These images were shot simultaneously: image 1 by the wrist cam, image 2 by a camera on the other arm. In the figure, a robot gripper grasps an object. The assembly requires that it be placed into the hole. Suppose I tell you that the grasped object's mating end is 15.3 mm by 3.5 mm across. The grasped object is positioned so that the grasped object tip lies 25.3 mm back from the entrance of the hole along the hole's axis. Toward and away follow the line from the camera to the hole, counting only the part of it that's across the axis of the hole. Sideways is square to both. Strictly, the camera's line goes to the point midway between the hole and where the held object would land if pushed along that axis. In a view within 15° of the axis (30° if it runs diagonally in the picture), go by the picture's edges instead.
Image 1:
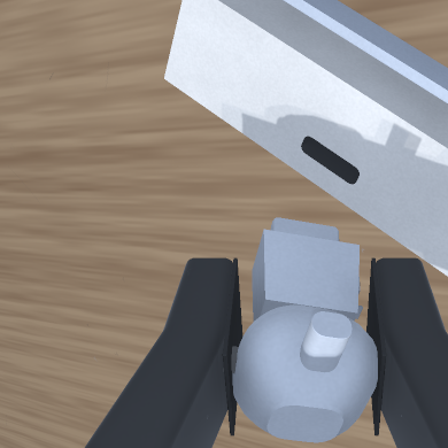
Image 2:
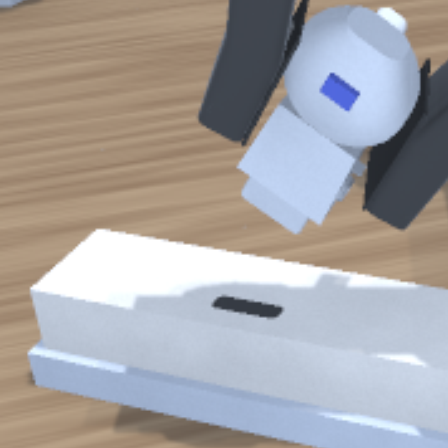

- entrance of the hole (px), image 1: [329, 160]
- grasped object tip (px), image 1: [304, 227]
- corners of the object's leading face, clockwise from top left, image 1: [274, 216], [337, 227], [334, 237], [271, 227]
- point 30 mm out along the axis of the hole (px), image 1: [263, 217]
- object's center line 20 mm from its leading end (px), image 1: [304, 297]
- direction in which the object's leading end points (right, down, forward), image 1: [0.00, -0.65, 0.76]
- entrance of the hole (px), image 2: [247, 307]
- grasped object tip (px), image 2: [271, 211]
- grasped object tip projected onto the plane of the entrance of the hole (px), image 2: [280, 312]
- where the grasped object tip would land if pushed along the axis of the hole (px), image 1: [357, 177]

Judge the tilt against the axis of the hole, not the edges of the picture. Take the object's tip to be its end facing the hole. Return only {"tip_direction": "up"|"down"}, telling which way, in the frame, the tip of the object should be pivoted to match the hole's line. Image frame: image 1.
{"tip_direction": "down"}

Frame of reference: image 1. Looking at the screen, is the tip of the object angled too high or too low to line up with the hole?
Too high

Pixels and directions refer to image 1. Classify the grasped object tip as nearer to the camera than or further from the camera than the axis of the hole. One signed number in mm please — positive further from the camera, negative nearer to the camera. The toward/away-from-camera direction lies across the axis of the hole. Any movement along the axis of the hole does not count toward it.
-3

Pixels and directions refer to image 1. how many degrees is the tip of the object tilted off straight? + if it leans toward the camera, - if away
-11.7°

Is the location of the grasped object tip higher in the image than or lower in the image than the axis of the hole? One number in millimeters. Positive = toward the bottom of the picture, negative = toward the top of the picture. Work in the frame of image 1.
+8

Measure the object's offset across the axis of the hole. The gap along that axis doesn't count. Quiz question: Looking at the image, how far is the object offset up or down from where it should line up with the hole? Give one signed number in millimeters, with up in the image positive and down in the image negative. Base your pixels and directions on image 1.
-8 mm

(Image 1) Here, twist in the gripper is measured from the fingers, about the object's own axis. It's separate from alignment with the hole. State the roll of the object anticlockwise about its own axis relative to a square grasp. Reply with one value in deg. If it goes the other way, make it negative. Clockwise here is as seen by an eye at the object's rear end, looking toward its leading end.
-13.3

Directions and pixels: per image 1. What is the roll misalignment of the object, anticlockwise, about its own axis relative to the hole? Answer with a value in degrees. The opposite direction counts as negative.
+4.6

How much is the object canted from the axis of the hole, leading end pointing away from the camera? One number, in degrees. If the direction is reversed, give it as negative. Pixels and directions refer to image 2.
+16.5

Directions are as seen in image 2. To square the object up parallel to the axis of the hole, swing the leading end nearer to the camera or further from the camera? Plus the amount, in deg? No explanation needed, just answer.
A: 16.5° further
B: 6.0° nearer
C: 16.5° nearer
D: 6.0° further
C
